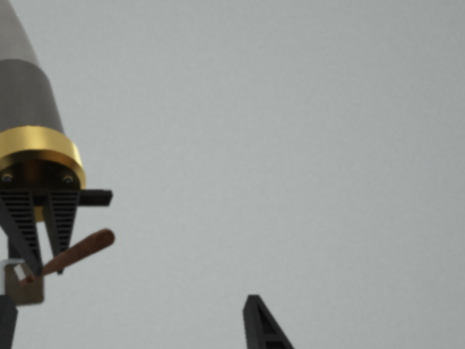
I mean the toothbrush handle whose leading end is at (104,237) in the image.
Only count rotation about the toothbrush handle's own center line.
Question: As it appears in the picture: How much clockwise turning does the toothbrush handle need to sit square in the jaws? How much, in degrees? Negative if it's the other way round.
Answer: 21.4
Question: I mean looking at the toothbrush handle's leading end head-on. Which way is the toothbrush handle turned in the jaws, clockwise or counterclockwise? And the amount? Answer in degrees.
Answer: 21.4 degrees counterclockwise
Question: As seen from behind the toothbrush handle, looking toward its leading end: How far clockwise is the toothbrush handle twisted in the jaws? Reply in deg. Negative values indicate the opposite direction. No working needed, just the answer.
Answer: 21.4
